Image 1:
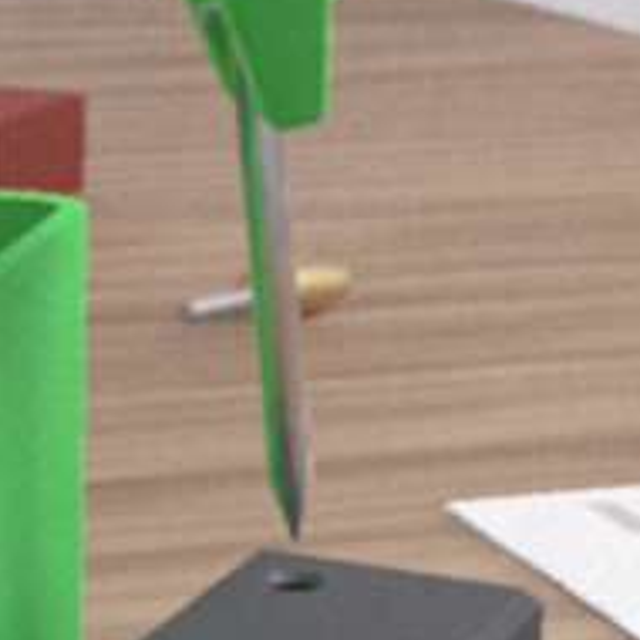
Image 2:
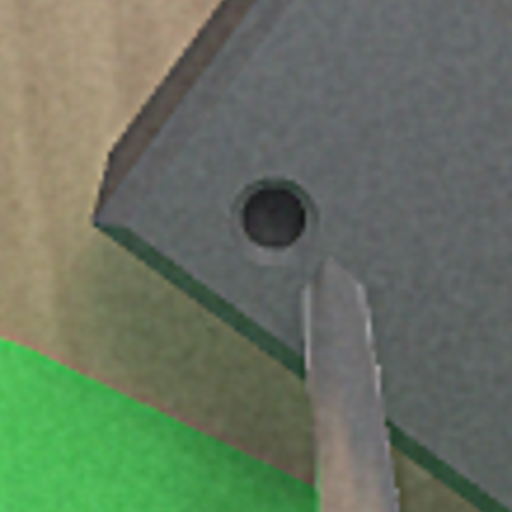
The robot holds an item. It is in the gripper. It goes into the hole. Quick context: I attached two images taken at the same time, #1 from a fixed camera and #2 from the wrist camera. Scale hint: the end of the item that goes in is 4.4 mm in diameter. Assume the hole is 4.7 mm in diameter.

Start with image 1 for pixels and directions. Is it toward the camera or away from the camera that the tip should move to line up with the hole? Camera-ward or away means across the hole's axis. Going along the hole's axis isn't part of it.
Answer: away

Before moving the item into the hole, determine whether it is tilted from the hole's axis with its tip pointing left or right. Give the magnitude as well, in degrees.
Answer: right, 7°

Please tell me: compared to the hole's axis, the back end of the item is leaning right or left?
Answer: left

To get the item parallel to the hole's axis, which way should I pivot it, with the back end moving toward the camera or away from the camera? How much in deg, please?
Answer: away, 2°

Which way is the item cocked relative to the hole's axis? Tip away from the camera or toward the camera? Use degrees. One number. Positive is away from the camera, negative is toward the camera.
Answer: 2

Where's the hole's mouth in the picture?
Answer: [292, 581]

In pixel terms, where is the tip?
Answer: [295, 539]

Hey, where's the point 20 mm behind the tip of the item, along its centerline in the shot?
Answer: [279, 346]

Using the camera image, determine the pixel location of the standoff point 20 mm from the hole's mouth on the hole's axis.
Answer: [299, 390]

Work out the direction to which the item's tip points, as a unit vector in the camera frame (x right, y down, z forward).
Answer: [0.09, 0.93, 0.35]

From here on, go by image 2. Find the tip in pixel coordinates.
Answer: [329, 260]

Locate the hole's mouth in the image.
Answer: [274, 222]

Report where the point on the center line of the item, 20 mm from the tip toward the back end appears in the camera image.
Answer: [345, 403]

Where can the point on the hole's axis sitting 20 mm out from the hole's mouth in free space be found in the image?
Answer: [279, 315]

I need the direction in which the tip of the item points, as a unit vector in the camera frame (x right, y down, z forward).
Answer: [0.03, -0.20, 0.98]

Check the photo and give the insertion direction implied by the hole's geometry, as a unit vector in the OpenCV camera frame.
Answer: [0.04, -0.08, 1.00]

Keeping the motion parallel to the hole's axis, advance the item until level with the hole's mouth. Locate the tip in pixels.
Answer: [325, 235]

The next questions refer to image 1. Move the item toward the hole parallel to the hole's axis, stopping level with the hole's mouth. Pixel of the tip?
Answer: [293, 593]

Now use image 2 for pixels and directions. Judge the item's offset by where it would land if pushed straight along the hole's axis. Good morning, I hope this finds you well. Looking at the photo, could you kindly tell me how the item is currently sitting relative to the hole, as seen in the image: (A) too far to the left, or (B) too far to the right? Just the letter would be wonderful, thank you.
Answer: B

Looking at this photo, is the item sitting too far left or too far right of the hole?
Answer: It's sitting too far right.

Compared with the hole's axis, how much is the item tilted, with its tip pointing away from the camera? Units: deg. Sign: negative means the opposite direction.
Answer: -7
